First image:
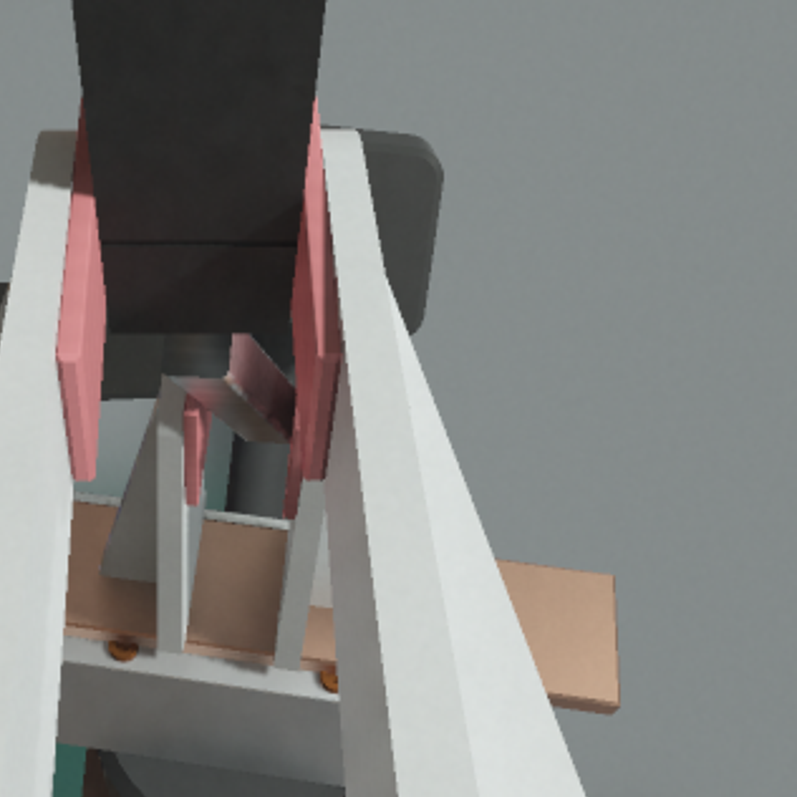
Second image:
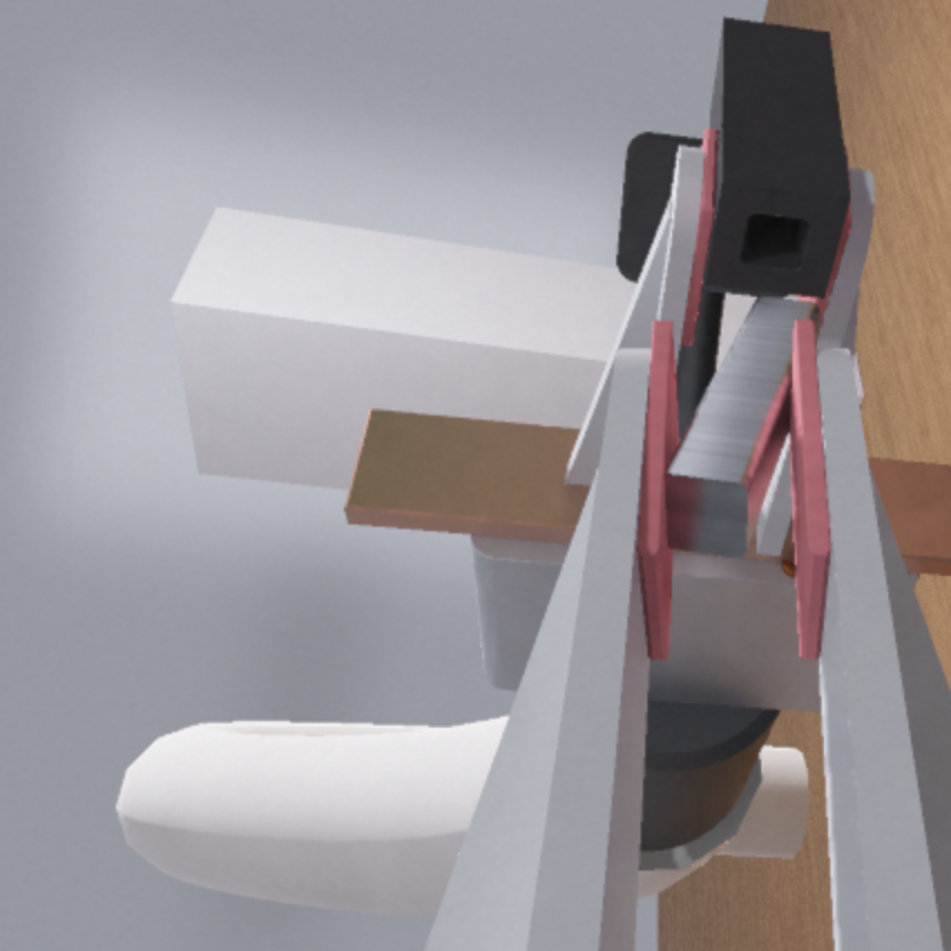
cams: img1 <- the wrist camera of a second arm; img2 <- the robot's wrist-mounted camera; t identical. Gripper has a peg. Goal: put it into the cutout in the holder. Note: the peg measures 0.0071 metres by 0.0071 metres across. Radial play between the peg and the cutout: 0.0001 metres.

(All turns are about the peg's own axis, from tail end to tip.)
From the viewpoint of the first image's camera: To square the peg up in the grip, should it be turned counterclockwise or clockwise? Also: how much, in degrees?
clockwise, 1.9°
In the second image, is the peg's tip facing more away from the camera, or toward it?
away
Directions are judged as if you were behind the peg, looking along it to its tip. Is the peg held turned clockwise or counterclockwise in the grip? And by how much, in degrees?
clockwise, 1.9°
